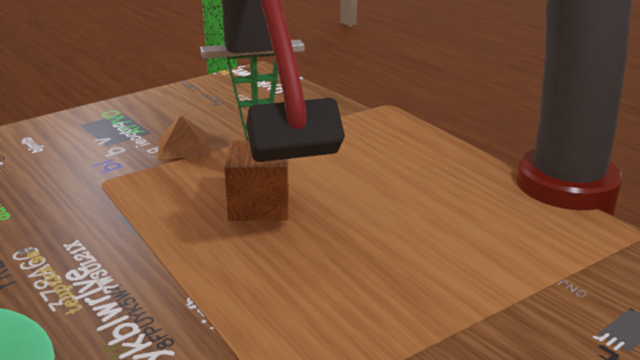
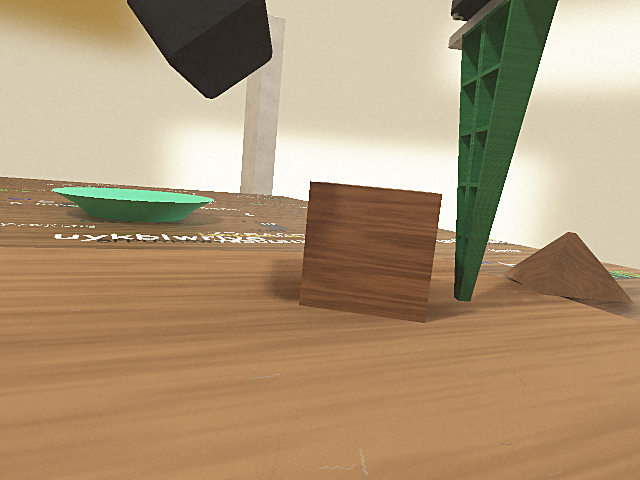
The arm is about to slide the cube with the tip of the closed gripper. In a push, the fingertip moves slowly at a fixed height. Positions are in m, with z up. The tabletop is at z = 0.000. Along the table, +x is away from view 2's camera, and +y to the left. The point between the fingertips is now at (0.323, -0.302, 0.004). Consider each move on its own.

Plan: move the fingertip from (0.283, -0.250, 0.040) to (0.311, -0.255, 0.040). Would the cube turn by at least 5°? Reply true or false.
false

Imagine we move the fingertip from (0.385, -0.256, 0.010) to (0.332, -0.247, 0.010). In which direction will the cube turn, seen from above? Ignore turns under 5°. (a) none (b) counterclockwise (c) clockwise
b

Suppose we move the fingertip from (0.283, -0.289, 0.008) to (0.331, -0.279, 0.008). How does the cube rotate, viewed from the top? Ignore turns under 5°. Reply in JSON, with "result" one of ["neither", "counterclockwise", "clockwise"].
{"result": "counterclockwise"}
